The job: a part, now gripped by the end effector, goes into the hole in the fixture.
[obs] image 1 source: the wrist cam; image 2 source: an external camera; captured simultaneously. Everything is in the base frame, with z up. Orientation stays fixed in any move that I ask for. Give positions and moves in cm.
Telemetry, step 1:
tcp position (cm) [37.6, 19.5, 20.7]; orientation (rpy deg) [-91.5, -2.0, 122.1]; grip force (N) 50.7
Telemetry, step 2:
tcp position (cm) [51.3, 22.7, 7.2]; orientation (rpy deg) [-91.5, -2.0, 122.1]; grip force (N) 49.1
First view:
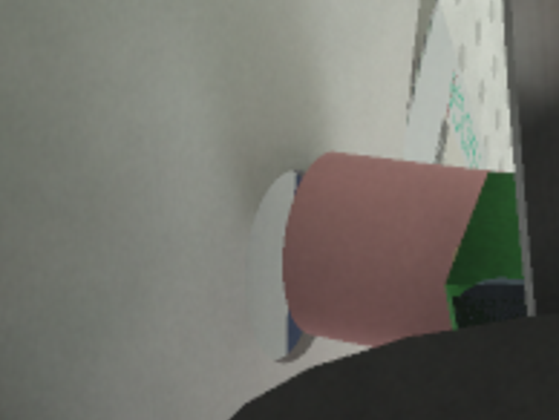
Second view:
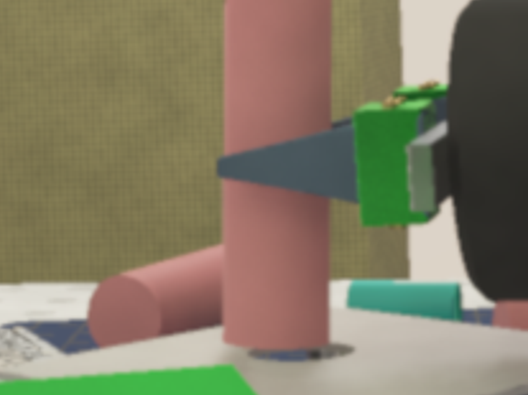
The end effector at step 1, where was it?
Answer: [37.6, 19.5, 20.7]
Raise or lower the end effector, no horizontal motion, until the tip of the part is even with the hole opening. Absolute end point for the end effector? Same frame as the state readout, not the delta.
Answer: [51.3, 22.7, 6.9]
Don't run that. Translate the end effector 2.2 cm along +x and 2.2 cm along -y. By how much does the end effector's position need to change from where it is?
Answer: [2.2, -2.2, 0.0]
